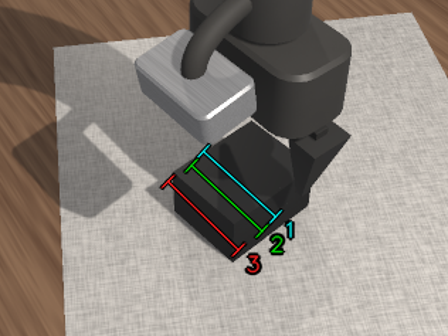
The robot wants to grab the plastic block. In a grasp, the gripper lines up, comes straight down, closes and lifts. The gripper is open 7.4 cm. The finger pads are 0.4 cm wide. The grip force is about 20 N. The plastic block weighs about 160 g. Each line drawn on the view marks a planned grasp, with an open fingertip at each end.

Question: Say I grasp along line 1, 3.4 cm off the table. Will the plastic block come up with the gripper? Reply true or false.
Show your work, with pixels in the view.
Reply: Open fingertips: (203, 151) and (275, 216)
Way in: clear.
The fingers overlap it by 0.7 cm from their tips.
Width at the pads: 5.8 cm
Once gripped, the pads press on it head-on.
Weight: about 160 g
Center of mass: (242, 189), 0.7 cm horizontally from the middle of where it's gripped
The pads can hold that.
Answer: true
